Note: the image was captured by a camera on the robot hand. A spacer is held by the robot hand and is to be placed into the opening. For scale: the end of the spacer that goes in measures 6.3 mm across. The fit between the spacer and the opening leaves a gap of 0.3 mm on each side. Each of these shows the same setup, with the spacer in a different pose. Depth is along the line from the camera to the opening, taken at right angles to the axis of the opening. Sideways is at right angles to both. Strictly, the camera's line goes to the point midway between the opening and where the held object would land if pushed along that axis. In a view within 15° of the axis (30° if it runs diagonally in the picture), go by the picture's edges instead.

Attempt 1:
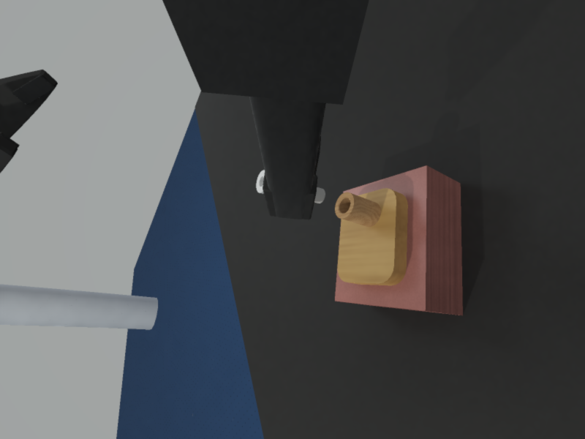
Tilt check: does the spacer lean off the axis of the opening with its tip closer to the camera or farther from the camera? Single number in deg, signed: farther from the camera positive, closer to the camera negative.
2
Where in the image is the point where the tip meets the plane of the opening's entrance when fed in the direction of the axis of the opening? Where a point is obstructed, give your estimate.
[341, 203]
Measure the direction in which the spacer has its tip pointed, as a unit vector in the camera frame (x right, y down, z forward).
[0.83, 0.15, 0.54]

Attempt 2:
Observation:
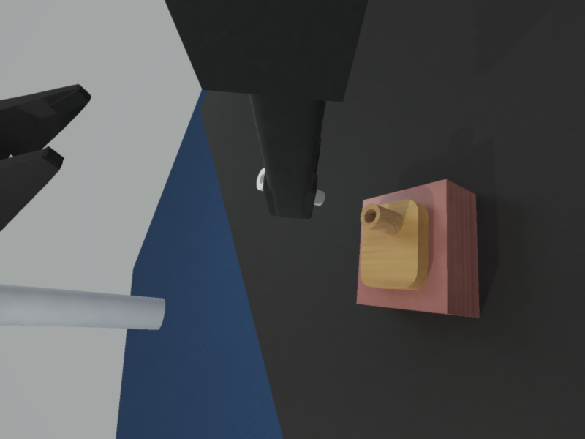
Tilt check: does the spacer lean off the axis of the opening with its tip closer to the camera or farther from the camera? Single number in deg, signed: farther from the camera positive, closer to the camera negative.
0
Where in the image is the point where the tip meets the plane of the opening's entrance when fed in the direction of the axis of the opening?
[369, 215]
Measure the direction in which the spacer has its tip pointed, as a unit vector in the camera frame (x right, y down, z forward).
[0.82, 0.23, 0.52]

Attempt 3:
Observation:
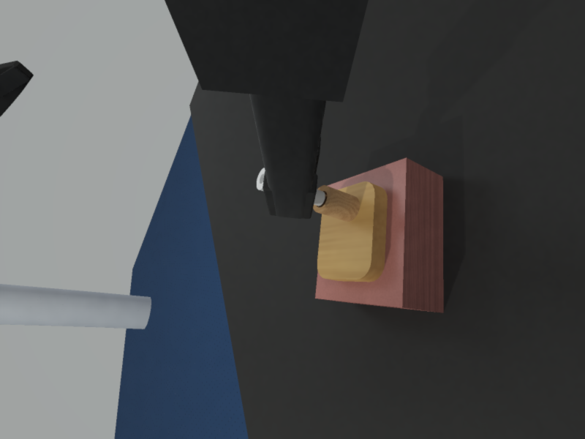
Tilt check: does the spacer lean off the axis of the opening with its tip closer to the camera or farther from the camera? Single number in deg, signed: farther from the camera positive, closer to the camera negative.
0
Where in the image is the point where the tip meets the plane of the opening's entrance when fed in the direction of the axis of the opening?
[321, 198]
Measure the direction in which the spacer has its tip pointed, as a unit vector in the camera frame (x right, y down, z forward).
[0.82, 0.23, 0.52]

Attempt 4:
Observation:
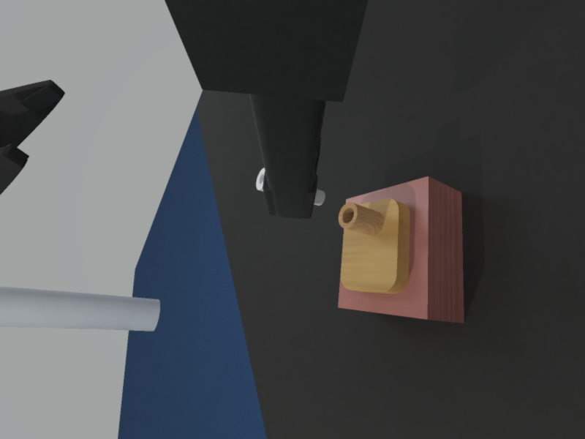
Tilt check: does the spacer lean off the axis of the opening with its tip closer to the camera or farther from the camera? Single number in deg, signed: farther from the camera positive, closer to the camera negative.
0
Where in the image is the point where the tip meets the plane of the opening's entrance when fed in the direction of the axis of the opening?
[348, 207]
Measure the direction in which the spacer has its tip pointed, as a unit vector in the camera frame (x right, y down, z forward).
[0.83, 0.22, 0.51]

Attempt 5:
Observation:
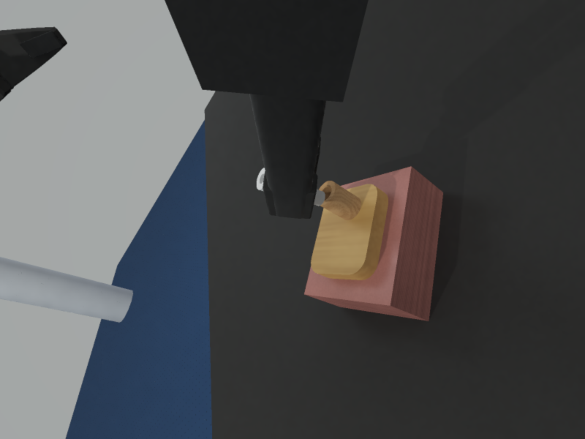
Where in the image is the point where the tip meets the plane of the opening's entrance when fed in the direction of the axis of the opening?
[325, 201]
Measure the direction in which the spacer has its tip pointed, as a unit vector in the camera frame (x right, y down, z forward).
[0.82, 0.23, 0.52]
